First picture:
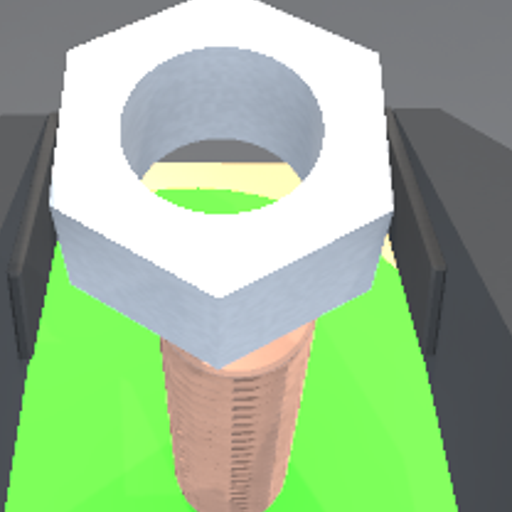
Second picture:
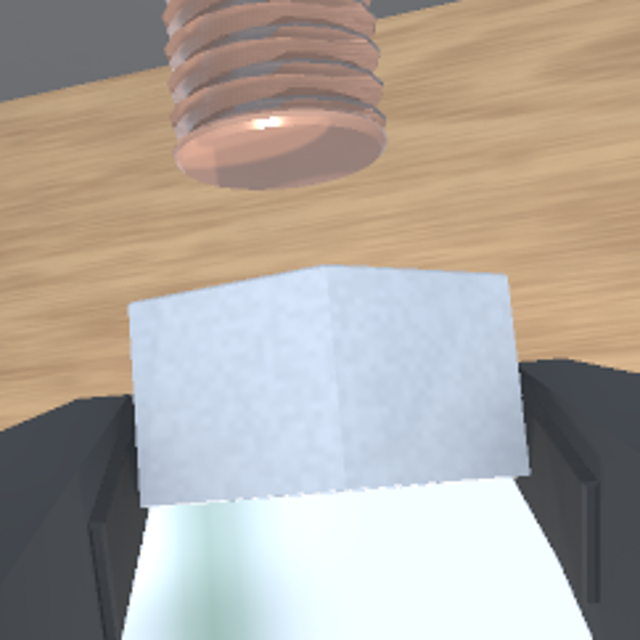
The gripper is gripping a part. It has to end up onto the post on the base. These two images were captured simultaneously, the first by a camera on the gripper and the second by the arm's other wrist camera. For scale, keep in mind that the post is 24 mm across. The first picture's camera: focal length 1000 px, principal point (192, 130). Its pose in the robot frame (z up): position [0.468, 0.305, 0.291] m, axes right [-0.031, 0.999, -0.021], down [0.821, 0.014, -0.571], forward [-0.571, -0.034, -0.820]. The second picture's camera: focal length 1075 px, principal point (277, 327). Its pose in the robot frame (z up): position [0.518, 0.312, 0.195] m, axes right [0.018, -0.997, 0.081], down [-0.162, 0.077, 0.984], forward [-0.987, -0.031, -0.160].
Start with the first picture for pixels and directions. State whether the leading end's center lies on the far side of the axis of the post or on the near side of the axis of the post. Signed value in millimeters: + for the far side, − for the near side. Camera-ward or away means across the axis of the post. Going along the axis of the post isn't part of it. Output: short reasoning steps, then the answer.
The first picture: leading end at (221, 212), post at (236, 298)
The second picture: leading end at (313, 307), post at (281, 160)
Let g be the gap along the axis, d the offset away from the first picture's camera, and s the offset to the right in the first picture
s ≈ -2.4 mm
In the first picture it looks 11.3 mm out along the axis: 0.43 g + 0.9 d + 0.02 s = 11.3
In the second picture it looks 16.4 mm out along the axis: 0.95 g + 0.31 d - 0.02 s = 16.4
Solving: g = 15.5 mm, d = 5.2 mm
Final answer: +5.2

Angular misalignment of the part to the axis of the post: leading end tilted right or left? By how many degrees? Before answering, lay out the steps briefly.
Leading end at (221, 212)
20 mm back along its center line: (221, 127)
If it were straight, that would be at (221, 127)
The difference has a component of 0.0 px right
At about 8.47 px/mm, that's 0.0 / 8.47 = 0.0 mm
Its back end leans asin(0.0 / 20) = 0° that way
Final answer: 0°

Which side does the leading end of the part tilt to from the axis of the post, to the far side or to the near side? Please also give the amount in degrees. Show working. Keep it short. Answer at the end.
If it were straight, the part would be seen about 30° from end-on
It's seen about 30° from end-on
Its back end leans 30 - 30 = 0°
Final answer: 0°

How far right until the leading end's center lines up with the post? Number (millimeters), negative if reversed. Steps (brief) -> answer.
Leading end at (221, 212), post at (236, 298)
Gap along the axis ≈ 15.5 mm
Pushed straight on, it lands at (220, 266)
Its miss has a component of 16.2 px left
Scale that way ≈ 6.87 px/mm
Offset = 16.2 / 6.87 = 2.4 mm
Final answer: +2.4
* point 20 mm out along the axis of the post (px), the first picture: (238, 230)
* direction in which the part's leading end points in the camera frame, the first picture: [0.02, 0.57, 0.82]
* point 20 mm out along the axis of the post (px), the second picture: (297, 341)
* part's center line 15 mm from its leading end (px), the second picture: (325, 442)
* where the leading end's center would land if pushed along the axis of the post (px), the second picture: (301, 173)

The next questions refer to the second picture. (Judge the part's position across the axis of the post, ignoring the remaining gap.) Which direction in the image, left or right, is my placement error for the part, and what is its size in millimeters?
Right, 2.0 mm
